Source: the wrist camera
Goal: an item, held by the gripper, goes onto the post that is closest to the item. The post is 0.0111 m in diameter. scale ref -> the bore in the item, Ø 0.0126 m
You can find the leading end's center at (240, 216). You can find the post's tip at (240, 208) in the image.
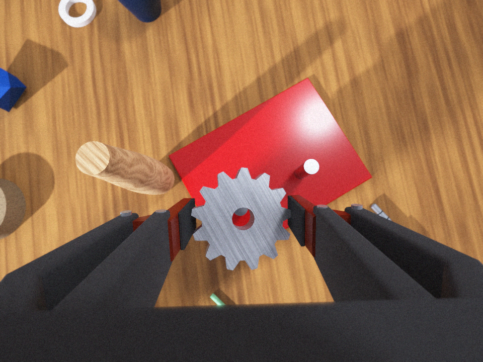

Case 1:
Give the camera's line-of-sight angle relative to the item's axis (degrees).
9°
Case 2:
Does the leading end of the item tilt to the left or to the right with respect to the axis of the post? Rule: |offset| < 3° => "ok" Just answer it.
left
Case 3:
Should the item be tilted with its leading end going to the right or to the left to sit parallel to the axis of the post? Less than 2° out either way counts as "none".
right
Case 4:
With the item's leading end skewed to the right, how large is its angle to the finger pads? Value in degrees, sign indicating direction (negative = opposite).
-7
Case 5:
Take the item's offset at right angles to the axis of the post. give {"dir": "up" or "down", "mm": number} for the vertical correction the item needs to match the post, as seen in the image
{"dir": "up", "mm": 5}
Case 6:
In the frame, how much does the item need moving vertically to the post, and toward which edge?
5 mm, toward the top edge
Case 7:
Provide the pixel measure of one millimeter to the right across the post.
1.4
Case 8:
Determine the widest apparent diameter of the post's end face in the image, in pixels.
15 px
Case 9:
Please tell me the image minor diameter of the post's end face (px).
15 px
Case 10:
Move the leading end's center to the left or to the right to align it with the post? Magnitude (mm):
0 mm
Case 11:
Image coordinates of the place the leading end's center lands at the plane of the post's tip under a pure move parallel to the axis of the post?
(240, 214)
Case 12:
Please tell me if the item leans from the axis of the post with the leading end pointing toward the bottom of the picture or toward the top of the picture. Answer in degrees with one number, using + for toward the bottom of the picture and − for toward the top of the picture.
-4
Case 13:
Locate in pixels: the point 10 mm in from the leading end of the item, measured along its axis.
(242, 217)
